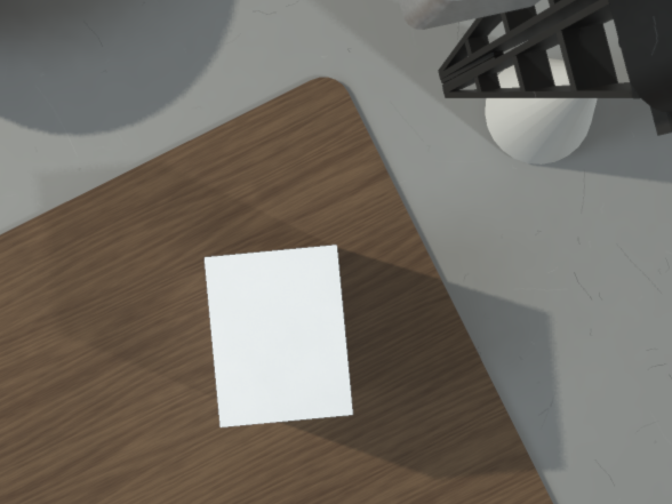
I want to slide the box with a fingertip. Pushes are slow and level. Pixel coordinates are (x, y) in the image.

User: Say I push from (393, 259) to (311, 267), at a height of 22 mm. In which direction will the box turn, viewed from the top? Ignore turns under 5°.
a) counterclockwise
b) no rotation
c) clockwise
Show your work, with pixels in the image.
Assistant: In the image, it goes mostly left.
The center of mass is at (281, 330).
The push's line passes above the center of mass.
Pushing left, above the center of mass, turns it counterclockwise.
Answer: a
